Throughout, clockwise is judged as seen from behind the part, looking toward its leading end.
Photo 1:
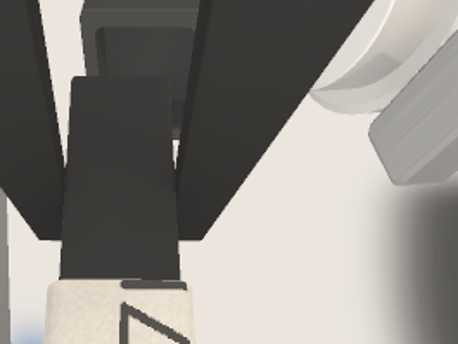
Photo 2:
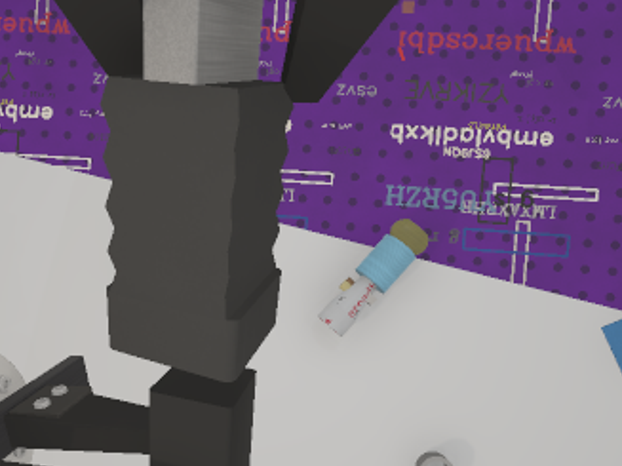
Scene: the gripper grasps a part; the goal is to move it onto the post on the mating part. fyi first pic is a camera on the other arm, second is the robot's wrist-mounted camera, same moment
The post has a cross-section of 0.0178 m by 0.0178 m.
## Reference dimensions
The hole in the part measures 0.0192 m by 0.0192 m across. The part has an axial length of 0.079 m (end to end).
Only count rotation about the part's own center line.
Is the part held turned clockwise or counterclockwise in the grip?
Clockwise
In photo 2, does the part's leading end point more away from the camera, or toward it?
Away
